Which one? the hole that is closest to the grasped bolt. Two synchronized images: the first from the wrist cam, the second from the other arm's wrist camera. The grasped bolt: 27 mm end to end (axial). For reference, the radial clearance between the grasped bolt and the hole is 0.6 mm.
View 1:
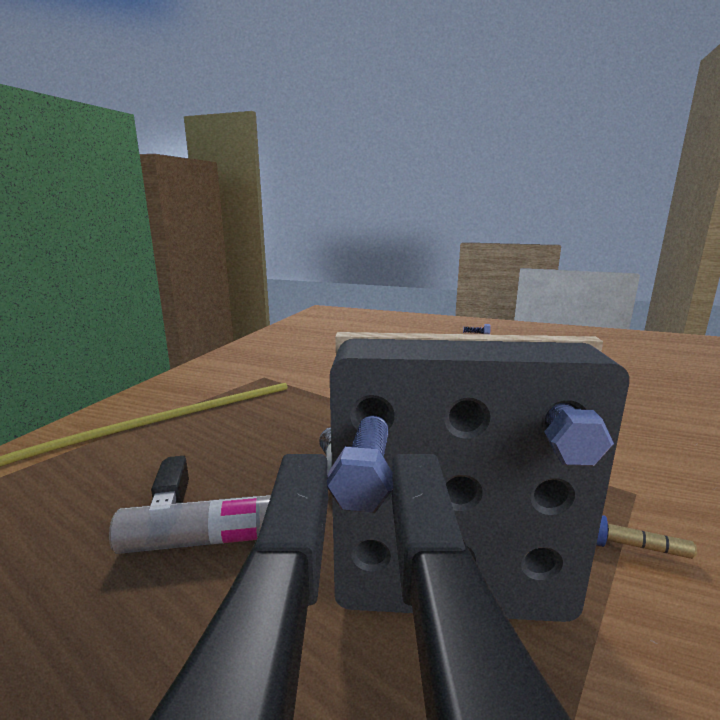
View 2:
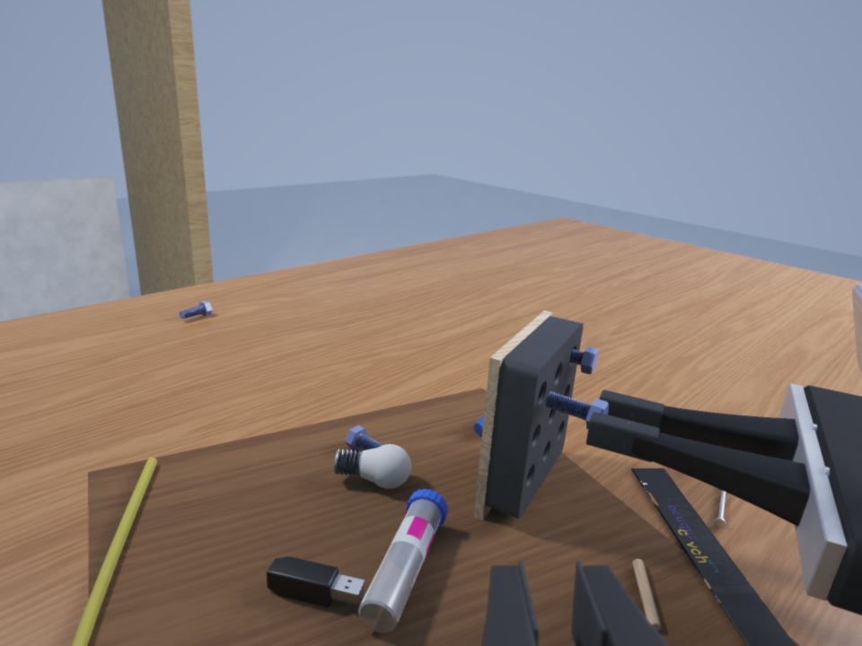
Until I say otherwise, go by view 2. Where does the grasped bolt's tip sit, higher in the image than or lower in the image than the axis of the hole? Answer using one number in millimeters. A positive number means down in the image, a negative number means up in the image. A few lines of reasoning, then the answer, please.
Tip at (548, 399), hole at (542, 393)
Gap along the axis ≈ 3.2 mm
Pushed straight in, it lands at (542, 397)
Its miss has a component of 3.9 px down in the image
Scale that way ≈ 2.14 px/mm
Offset = 3.9 / 2.14 = 1.8 mm
Answer: 1.8

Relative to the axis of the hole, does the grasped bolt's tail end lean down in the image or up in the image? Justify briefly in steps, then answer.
Tip at (548, 399)
20 mm back along its center line: (589, 413)
If it were straight, that would be at (590, 411)
The difference has a component of 1.9 px down in the image
At about 2.22 px/mm, that's 1.9 / 2.22 = 0.9 mm
Its tail end leans asin(0.9 / 20) = 3° that way, so its tip points up in the image
Answer: down

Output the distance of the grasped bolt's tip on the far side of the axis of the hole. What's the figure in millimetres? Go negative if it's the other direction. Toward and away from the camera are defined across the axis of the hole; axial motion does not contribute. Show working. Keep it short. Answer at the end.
View 2: tip at (548, 399), hole at (542, 393)
View 1: tip at (373, 429), hole at (372, 415)
Let g be the gap along the axis, d the offset away from view 2's camera, and s the offset downward in view 2
s ≈ 1.8 mm
In view 2 it looks 3.4 mm out along the axis: 0.97 g + 0.23 d = 3.4
In view 1 it looks 0.7 mm across the axis (right is positive): 0.91 d - 0.4 s = 0.7
Solving: g = 3.1 mm, d = 1.6 mm
Answer: 1.6
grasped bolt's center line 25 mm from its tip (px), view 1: (358, 484)
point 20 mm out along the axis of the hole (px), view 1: (368, 454)
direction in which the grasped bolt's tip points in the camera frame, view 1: [0.15, -0.32, 0.94]
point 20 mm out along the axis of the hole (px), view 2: (584, 405)
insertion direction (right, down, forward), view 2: [-0.87, -0.22, 0.43]
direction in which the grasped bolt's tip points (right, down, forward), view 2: [-0.83, -0.25, 0.50]
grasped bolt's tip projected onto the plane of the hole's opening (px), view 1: (374, 423)
